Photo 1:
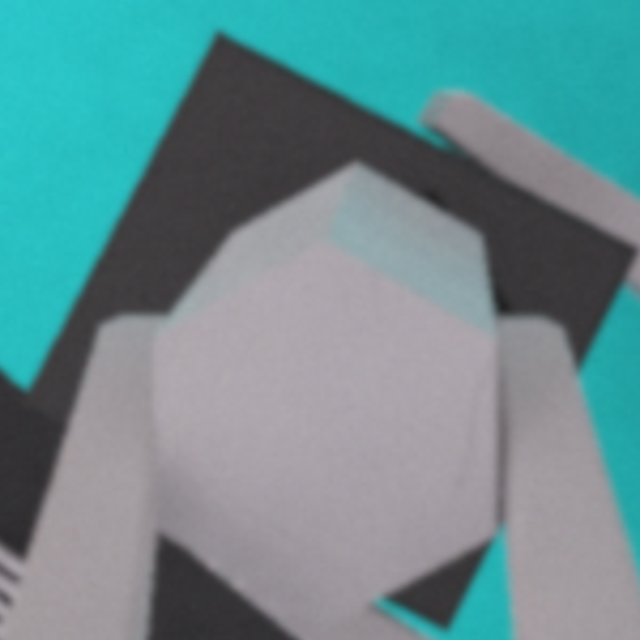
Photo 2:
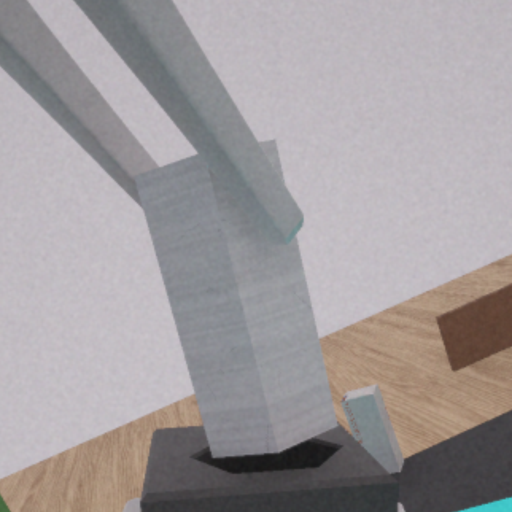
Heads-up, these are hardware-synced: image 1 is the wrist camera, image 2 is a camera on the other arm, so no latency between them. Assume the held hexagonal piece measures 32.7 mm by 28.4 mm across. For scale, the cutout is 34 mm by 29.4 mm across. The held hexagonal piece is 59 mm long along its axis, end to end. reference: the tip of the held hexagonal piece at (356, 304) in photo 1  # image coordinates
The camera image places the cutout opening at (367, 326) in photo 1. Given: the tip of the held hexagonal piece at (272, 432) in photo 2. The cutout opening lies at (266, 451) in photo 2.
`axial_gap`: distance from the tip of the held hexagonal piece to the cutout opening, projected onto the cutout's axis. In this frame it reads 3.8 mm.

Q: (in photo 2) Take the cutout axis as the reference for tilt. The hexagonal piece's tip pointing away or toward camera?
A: away
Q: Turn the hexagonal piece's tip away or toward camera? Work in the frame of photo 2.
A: toward
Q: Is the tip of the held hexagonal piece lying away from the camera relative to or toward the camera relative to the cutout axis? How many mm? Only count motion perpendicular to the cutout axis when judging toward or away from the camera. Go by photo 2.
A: Away, 3 mm
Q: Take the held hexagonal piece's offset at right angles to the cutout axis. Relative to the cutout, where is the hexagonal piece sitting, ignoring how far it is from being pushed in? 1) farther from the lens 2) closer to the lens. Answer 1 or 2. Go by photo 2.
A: 1
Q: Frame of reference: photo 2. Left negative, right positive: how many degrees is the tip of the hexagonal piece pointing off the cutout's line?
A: 11°
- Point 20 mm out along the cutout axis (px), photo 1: (375, 329)
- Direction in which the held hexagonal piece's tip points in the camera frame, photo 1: [0.05, -0.11, 0.99]
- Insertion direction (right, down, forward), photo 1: [-0.03, 0.07, 1.00]
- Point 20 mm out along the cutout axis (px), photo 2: (263, 364)
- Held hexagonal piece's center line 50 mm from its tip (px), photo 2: (216, 208)
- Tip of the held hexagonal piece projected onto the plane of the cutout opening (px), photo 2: (272, 448)
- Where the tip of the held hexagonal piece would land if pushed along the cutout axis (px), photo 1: (355, 303)
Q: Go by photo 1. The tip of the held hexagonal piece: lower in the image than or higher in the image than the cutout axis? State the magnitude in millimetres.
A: Higher, 3 mm
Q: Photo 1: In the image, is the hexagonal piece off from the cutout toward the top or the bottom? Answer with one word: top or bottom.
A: top
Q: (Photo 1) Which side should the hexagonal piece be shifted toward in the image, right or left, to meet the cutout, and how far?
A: Right, 1 mm
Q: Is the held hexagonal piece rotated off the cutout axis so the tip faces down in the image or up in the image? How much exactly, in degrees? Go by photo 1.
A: Up, 10°
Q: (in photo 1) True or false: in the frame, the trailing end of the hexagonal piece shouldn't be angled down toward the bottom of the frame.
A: True
